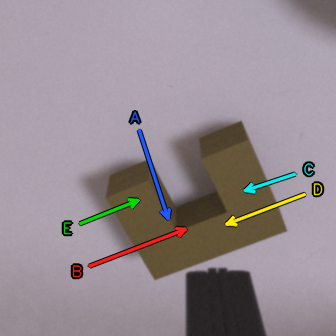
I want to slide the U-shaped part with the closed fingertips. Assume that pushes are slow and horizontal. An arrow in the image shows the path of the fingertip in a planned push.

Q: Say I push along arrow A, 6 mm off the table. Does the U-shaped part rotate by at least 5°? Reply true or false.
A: true
